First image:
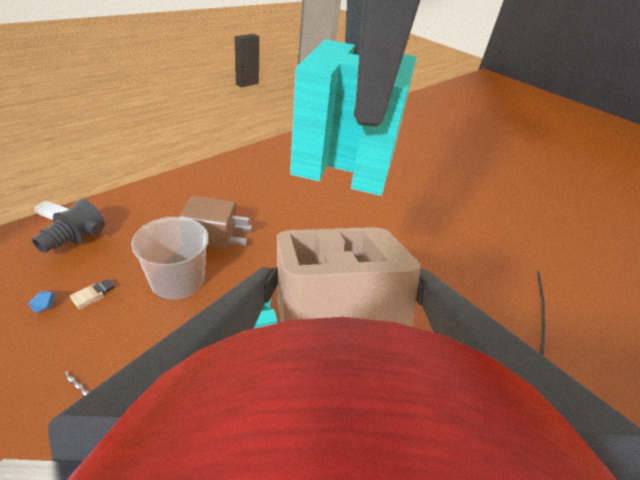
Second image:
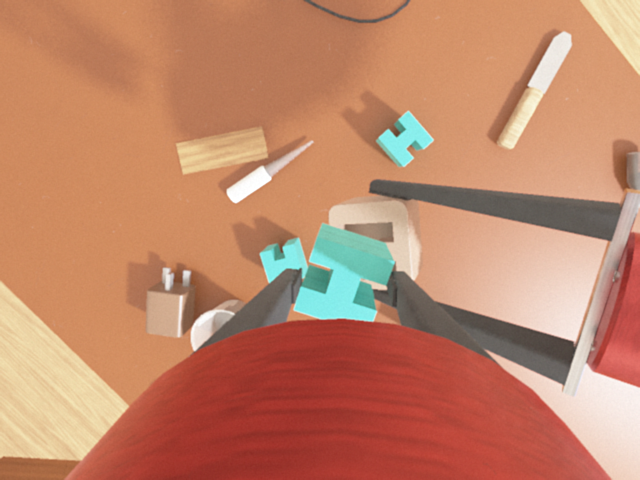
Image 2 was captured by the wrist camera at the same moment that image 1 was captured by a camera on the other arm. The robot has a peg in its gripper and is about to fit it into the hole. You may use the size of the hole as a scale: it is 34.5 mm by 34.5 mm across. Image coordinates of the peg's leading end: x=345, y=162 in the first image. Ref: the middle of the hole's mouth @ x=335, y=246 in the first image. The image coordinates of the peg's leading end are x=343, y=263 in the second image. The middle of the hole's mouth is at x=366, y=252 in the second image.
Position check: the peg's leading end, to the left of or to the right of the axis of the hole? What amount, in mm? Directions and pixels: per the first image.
Right, 2.7 mm

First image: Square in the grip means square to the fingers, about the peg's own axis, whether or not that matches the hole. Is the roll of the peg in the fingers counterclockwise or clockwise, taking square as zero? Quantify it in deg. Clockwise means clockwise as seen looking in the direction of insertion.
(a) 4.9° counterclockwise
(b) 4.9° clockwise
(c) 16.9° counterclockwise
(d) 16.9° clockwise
d

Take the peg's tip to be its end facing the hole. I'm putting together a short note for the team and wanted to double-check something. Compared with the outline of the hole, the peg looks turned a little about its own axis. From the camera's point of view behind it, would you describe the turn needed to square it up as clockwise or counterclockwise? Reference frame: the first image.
Counterclockwise

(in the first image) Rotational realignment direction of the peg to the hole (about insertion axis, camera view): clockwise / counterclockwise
counterclockwise

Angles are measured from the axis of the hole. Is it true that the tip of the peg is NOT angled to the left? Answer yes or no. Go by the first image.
no

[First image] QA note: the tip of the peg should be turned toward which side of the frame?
Right

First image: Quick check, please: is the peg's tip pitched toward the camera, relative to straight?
No

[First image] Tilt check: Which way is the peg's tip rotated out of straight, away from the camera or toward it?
The tip is rotated 20.2° away from the camera.

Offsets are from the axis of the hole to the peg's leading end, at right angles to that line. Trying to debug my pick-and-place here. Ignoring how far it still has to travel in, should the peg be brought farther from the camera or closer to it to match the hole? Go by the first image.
Closer

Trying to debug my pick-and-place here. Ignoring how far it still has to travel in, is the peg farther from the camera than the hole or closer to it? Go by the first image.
Farther
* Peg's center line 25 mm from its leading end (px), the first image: x=355, y=99
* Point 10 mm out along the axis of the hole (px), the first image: x=336, y=223
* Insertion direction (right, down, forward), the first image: [-0.03, 0.93, 0.36]
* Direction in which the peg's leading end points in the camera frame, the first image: [-0.09, 0.75, 0.66]
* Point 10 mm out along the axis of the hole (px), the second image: x=360, y=256
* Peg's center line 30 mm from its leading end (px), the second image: x=343, y=281
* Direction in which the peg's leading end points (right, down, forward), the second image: [0.07, -0.20, 0.98]
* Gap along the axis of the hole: 34.8 mm
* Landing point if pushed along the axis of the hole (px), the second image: x=364, y=247
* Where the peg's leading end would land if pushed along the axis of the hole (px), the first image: x=341, y=245
